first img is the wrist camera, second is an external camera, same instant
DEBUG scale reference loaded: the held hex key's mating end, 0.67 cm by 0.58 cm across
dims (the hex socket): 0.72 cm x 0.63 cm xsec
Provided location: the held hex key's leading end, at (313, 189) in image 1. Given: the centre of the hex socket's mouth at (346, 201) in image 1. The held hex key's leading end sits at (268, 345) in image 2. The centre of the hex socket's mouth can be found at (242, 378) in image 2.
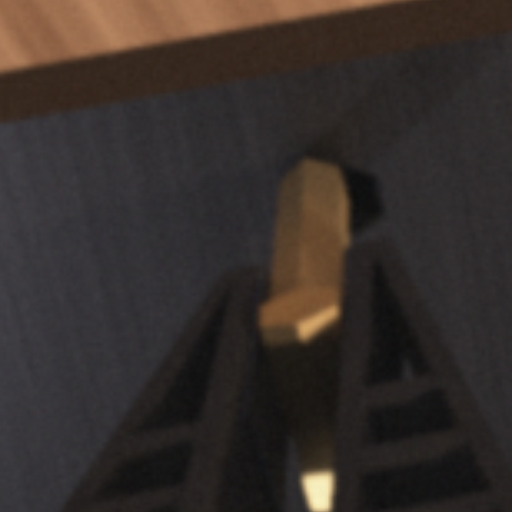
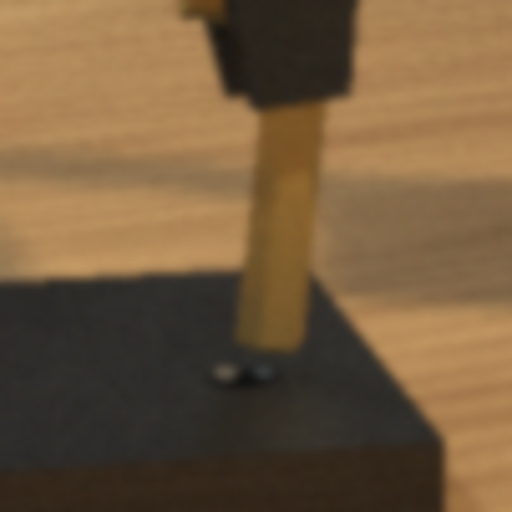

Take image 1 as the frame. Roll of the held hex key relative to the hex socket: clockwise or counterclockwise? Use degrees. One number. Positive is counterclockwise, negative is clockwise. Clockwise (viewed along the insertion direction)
4
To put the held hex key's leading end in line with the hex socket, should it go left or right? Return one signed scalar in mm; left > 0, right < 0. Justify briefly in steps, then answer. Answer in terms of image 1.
Tip at (313, 189), hex socket at (346, 201)
Gap along the axis ≈ 2.4 mm
Pushed straight in, it lands at (313, 179)
Its miss has a component of 32.8 px left
Scale that way ≈ 10.18 px/mm
Offset = 32.8 / 10.18 = 3.2 mm
So: -3.2
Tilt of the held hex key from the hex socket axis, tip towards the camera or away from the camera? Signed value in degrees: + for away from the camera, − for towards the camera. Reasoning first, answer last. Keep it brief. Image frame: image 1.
Tip at (313, 189)
30 mm back along its center line: (310, 319)
If it were straight, that would be at (310, 355)
The difference has a component of 35.0 px towards the camera
At about 11.27 px/mm, that's 35.0 / 11.27 = 3.1 mm
Its back end leans asin(3.1 / 30) = 6° that way, so its tip points away from the camera
So: 6
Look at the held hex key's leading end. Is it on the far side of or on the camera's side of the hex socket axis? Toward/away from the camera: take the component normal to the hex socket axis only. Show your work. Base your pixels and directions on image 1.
Image 1: tip at (313, 189), hex socket at (346, 201)
Image 2: tip at (268, 345), hex socket at (242, 378)
Let g be the gap along the axis, d the offset away from image 1's camera, and s the offset to the right in image 1
s ≈ -3.2 mm
In image 1 it looks -1.3 mm out along the axis: 0.44 g + 0.9 d + 0.02 s = -1.3
In image 2 it looks 3.1 mm out along the axis: 0.96 g - 0.27 s = 3.1
Solving: g = 2.3 mm, d = -2.5 mm
So: camera's side
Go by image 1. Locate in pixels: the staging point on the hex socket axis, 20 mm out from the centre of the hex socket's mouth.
(349, 304)
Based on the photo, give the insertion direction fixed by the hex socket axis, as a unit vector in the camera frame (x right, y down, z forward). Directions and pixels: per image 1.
[-0.06, -0.29, 0.96]
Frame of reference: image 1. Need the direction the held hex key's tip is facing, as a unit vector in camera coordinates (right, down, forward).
[-0.07, -0.19, 0.98]
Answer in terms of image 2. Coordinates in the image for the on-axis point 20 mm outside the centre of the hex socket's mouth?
(242, 173)
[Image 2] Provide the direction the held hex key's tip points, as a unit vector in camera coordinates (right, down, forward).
[-0.11, 0.99, 0.11]
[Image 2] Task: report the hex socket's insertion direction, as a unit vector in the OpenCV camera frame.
[-0.01, 0.99, 0.12]
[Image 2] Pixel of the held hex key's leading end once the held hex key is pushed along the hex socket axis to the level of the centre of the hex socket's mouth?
(268, 368)
